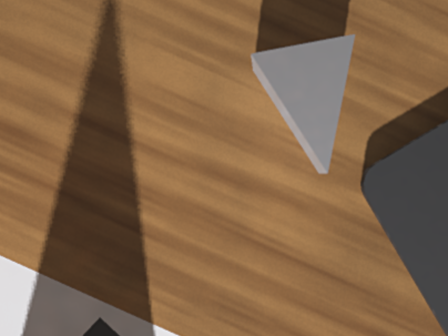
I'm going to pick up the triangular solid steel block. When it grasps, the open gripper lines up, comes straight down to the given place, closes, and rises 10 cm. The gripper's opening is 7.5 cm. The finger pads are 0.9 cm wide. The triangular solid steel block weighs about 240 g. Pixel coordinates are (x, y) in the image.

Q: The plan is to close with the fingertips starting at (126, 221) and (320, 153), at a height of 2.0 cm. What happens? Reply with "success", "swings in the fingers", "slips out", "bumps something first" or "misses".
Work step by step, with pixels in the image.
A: Way in: a finger hits the triangular solid steel block at (323, 134).
Answer: bumps something first
